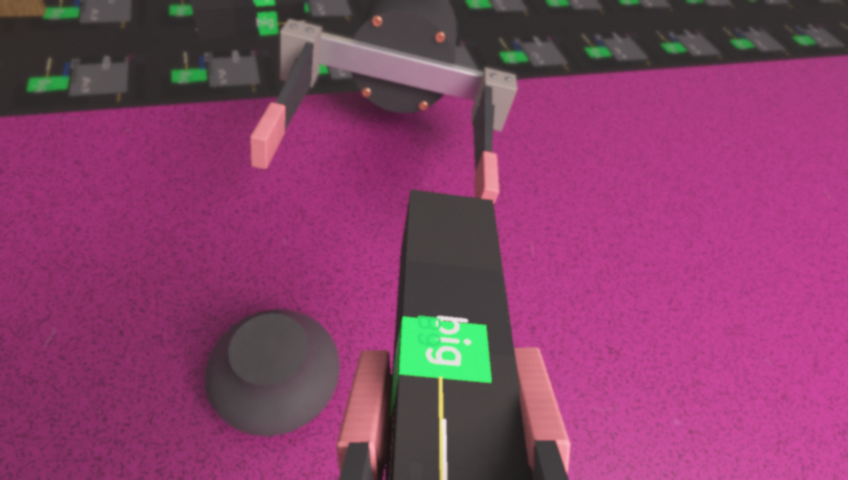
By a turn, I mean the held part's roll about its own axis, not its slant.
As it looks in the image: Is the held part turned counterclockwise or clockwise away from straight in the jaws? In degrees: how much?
11° clockwise

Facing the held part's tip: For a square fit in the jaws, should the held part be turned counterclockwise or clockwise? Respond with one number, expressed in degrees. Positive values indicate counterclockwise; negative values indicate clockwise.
-11

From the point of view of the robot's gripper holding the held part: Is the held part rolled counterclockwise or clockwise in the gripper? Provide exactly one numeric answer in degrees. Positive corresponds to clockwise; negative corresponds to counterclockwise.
+11
